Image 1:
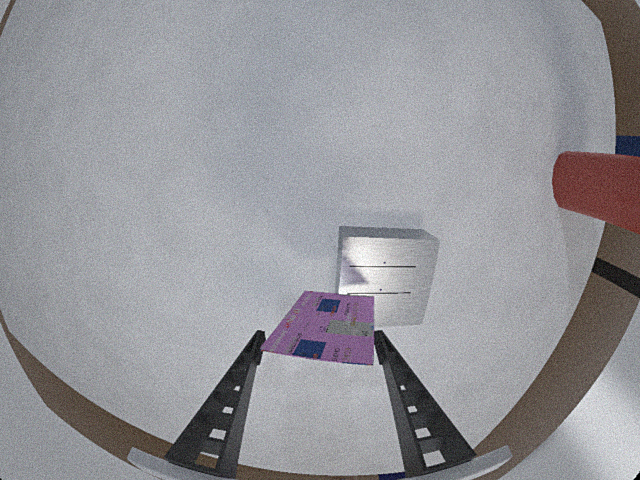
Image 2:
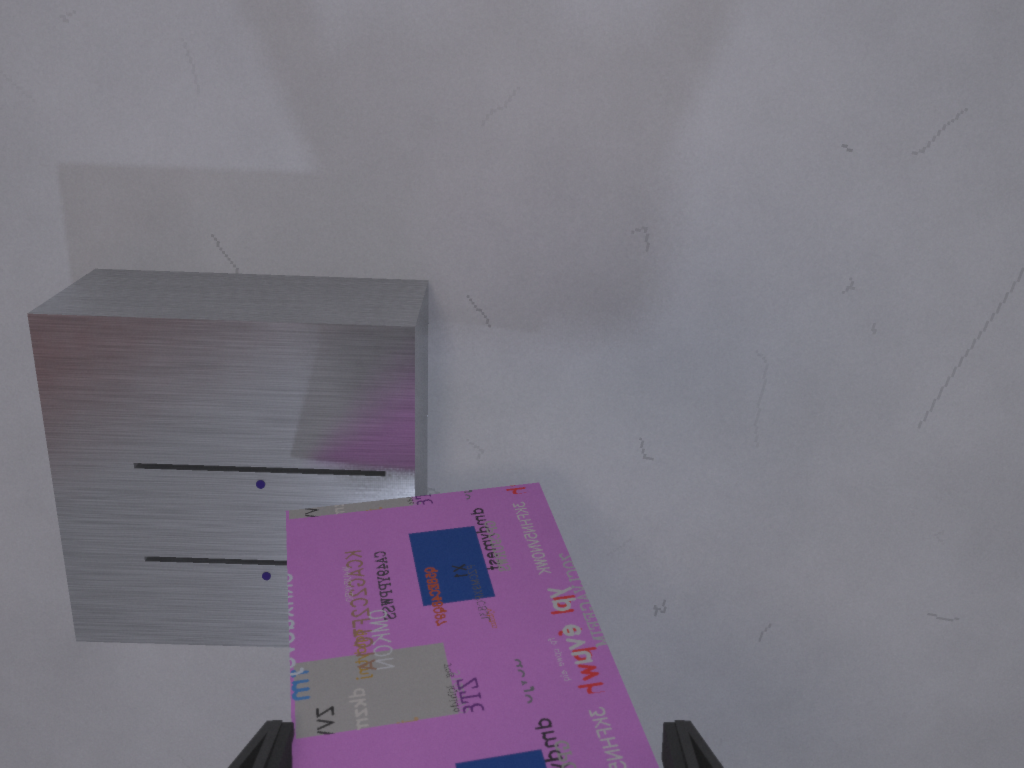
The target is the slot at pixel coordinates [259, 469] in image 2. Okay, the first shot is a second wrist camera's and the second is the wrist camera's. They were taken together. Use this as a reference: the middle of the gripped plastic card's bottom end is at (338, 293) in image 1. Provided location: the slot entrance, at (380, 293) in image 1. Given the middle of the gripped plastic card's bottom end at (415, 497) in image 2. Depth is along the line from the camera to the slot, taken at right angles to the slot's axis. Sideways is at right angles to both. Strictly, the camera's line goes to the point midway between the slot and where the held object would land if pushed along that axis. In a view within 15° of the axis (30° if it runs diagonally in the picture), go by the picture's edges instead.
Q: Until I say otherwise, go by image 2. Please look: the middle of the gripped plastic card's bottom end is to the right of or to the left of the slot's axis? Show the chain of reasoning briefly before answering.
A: Leading end at (415, 497), slot at (259, 469)
Gap along the axis ≈ 5.8 mm
Pushed straight in, it lands at (417, 484)
Its miss has a component of 153.9 px to the right
Scale that way ≈ 4.64 px/mm
Offset = 153.9 / 4.64 = 33.2 mm
=> Right

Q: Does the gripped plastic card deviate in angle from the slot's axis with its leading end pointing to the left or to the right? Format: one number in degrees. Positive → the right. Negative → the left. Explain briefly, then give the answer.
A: Leading end at (415, 497)
50 mm back along its center line: (453, 665)
If it were straight, that would be at (388, 639)
The difference has a component of 71.2 px to the right
At about 5.91 px/mm, that's 71.2 / 5.91 = 12.0 mm
Its rear end leans asin(12.0 / 50) = 14° that way, so its leading end points to the left
=> -14

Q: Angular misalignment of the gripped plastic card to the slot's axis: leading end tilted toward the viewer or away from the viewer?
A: Toward

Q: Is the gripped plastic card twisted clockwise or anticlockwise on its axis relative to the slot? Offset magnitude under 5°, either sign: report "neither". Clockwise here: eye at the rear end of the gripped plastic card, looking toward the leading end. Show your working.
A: Across its leading end, its midline runs from (292, 511) to (532, 484)
Matched to the slot, that would run from (292, 507) to (532, 487)
So it's rolled about 2° anticlockwise
=> neither

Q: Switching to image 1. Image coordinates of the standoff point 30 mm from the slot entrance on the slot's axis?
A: (389, 313)

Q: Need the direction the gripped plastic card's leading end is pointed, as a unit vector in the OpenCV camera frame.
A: [0.21, -0.12, 0.97]

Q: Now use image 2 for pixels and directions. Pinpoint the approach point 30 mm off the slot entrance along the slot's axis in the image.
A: (222, 540)

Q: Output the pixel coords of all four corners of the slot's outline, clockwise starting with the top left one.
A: (138, 463), (380, 470), (380, 476), (138, 468)

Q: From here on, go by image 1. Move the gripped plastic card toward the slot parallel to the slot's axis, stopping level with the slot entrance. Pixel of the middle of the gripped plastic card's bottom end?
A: (338, 290)
